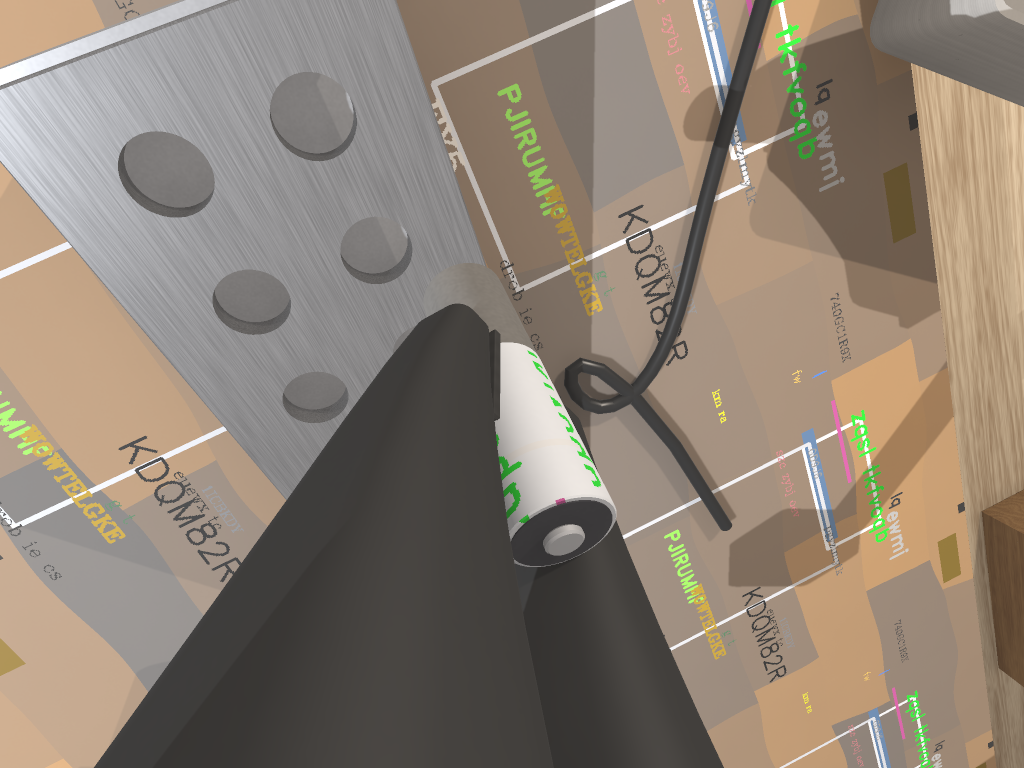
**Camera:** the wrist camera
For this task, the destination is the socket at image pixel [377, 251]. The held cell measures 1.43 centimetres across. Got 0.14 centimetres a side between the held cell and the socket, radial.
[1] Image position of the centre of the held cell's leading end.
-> (463, 296)
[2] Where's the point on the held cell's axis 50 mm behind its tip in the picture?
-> (562, 535)
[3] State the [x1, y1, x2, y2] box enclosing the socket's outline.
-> [340, 216, 412, 284]
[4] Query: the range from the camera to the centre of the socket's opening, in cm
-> 14.7 cm
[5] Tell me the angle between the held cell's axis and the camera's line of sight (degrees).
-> 37°
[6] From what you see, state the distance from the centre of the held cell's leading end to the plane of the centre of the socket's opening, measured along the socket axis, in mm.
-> 44.5 mm
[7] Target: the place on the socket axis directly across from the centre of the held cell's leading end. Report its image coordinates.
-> (411, 346)
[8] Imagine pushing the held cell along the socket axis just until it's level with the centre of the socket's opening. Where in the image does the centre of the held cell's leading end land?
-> (415, 212)
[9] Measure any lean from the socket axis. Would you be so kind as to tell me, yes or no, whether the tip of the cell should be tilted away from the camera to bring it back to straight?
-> Yes
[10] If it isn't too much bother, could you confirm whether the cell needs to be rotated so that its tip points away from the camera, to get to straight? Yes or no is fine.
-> Yes
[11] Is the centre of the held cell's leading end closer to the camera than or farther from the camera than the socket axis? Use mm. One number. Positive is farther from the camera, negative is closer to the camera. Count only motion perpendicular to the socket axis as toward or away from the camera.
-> -5.1
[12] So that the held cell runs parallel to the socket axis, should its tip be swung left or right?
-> left
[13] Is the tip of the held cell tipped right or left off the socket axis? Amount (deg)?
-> right, 3°
